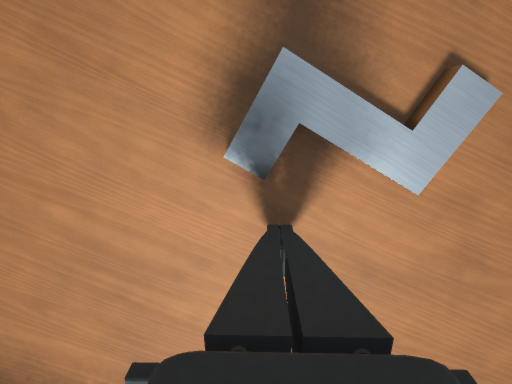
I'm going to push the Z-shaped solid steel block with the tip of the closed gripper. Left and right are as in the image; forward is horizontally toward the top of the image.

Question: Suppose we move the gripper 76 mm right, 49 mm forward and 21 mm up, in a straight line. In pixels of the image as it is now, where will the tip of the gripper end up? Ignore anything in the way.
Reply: [431, 173]

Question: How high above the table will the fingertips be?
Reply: 31 mm

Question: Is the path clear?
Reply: Yes.
